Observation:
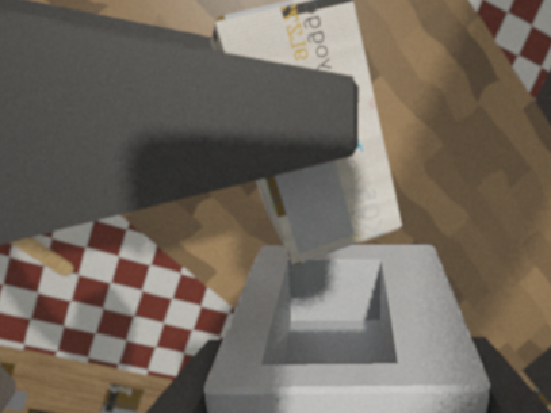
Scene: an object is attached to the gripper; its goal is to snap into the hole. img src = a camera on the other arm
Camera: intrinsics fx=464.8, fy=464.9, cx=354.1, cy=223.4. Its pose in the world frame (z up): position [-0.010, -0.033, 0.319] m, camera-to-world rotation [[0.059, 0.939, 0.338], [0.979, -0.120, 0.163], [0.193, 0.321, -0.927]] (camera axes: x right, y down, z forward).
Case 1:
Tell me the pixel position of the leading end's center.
[323, 217]
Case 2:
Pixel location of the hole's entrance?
[332, 302]
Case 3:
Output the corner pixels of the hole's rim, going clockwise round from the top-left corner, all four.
[287, 259], [381, 259], [398, 363], [260, 365]
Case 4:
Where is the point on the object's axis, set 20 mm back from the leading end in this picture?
[300, 136]
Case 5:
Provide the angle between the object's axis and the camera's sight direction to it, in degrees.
71
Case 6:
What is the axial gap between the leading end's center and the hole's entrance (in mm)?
24.8
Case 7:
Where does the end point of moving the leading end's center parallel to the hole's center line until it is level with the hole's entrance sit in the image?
[325, 306]
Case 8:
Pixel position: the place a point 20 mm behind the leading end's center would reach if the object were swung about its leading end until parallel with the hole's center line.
[320, 134]
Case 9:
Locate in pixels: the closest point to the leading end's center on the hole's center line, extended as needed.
[330, 214]
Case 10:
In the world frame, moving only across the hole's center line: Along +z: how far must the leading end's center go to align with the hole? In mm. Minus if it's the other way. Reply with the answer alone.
-1.8
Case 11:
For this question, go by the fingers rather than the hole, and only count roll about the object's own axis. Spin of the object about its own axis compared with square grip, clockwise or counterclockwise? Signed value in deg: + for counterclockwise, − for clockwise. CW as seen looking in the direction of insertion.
+10
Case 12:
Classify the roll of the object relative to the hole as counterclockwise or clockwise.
Counterclockwise
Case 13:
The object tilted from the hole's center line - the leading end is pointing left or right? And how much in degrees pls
13° right
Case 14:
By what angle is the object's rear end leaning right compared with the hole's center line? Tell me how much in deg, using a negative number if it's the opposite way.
-13
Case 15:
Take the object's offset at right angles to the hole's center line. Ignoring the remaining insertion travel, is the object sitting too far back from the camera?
No.
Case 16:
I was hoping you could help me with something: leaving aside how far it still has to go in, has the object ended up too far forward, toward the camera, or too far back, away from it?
forward
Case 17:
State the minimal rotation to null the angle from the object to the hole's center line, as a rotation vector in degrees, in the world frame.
[-1, 3, -13]
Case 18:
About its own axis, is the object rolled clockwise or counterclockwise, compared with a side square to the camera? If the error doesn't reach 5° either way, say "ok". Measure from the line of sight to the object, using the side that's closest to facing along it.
Counterclockwise
